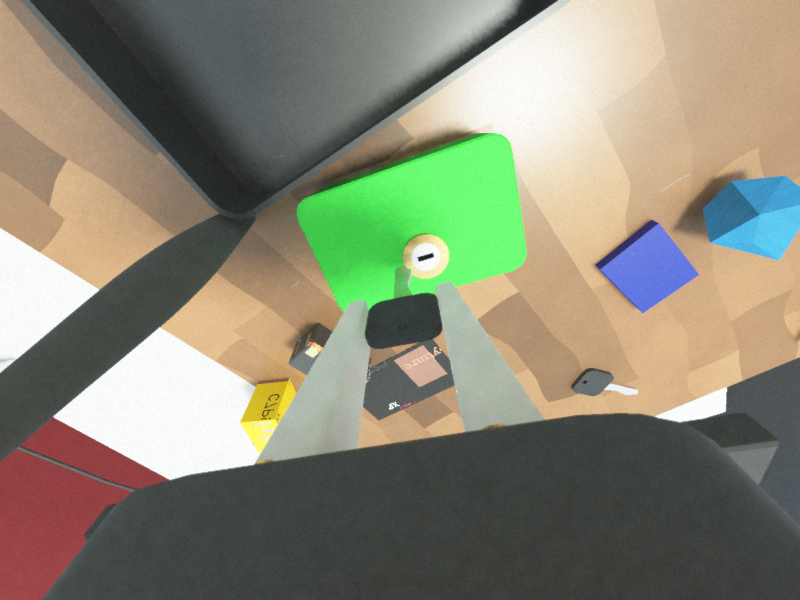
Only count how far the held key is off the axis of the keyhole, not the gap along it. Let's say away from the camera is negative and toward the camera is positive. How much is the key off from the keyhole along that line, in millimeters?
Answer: -3 mm

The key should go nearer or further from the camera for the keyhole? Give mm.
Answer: Nearer, 3 mm.

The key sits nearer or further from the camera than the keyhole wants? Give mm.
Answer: Further, 3 mm.

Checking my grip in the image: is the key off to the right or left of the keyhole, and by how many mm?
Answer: Left, 11 mm

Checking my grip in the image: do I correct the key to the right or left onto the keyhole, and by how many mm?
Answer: Right, 11 mm

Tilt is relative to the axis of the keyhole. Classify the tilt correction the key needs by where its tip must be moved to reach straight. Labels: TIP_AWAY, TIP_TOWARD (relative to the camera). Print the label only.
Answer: TIP_AWAY

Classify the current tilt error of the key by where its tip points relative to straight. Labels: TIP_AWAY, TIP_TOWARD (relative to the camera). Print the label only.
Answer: TIP_TOWARD
